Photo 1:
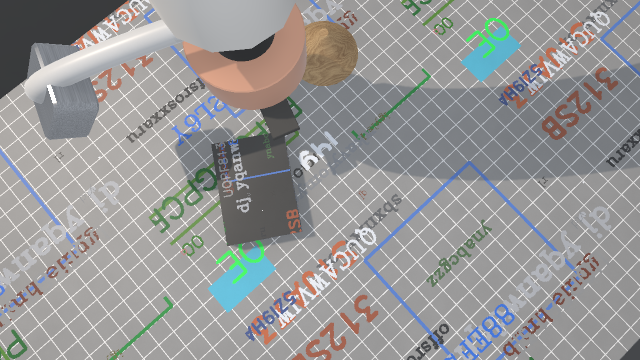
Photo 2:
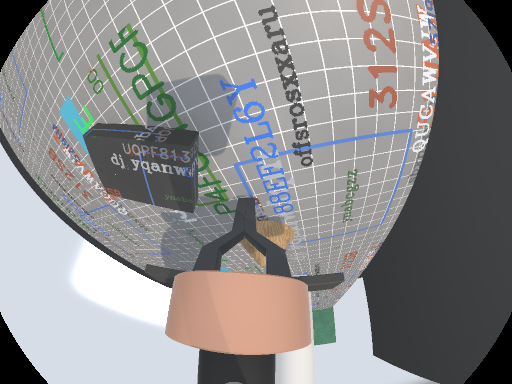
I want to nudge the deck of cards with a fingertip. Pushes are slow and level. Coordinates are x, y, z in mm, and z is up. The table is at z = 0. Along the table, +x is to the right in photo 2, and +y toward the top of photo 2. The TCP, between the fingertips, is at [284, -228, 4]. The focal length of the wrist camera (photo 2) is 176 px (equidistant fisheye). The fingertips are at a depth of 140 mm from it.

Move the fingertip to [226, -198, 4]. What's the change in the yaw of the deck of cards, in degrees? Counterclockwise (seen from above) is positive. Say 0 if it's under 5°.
0
